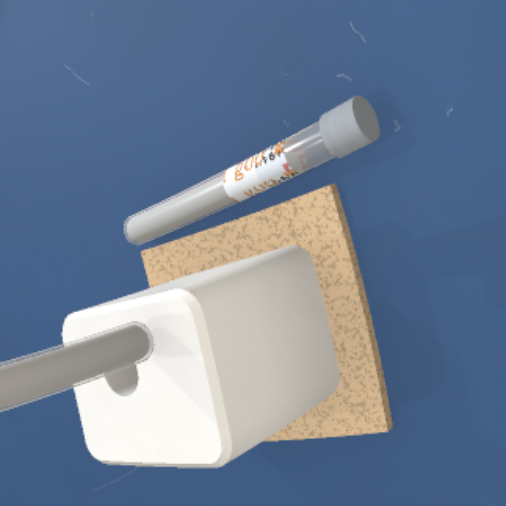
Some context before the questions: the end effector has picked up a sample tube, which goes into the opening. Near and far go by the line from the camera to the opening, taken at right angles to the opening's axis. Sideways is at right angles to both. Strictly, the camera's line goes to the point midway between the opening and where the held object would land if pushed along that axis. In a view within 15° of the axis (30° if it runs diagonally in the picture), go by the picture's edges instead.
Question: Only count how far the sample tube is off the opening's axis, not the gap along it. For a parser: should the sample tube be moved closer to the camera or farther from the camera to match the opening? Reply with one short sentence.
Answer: It should be moved farther from the camera.

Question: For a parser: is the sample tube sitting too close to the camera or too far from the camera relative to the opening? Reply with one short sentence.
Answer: It is too close to the camera.

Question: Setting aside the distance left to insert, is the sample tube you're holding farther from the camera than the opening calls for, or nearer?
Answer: Nearer

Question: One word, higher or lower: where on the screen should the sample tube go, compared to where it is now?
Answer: lower
